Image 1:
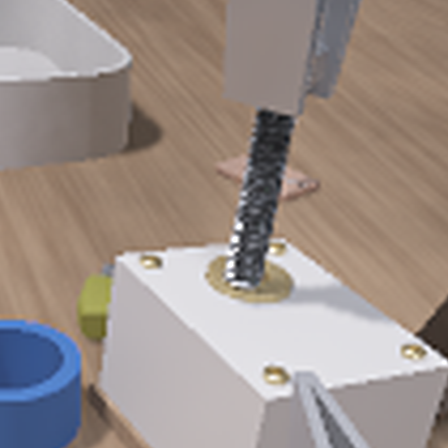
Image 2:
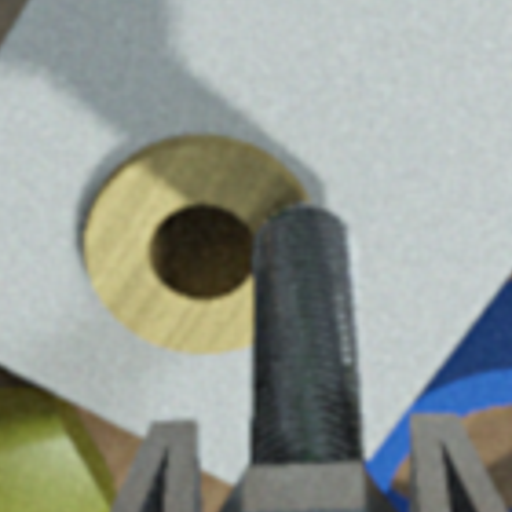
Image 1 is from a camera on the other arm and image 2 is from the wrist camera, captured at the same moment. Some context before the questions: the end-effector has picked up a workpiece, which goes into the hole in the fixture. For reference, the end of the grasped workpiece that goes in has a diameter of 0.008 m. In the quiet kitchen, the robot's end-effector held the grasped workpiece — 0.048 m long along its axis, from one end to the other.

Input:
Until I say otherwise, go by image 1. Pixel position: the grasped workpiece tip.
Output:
(242, 279)
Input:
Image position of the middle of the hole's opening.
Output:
(250, 273)
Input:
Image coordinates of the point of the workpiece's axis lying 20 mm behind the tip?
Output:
(261, 186)
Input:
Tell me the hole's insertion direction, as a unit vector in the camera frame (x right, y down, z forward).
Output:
[-0.13, 0.84, 0.52]
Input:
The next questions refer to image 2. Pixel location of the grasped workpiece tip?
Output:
(304, 246)
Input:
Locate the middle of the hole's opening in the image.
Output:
(202, 252)
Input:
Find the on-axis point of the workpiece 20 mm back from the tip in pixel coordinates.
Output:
(306, 375)
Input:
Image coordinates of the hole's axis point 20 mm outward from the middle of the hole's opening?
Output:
(196, 381)
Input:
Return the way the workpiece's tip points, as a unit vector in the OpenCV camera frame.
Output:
[-0.03, -0.53, 0.85]
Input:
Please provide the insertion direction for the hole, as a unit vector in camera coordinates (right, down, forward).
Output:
[-0.04, -0.53, 0.85]
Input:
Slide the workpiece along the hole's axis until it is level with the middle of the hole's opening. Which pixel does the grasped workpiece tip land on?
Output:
(304, 235)
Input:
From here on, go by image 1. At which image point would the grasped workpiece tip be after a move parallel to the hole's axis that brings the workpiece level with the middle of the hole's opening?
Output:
(240, 288)
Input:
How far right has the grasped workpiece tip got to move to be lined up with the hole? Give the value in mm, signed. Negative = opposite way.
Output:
1.4
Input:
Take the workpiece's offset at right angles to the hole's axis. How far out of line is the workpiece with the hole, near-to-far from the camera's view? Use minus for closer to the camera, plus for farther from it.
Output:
-8.0 mm
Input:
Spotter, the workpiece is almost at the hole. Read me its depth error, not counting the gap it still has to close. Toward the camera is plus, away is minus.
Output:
+8.0 mm
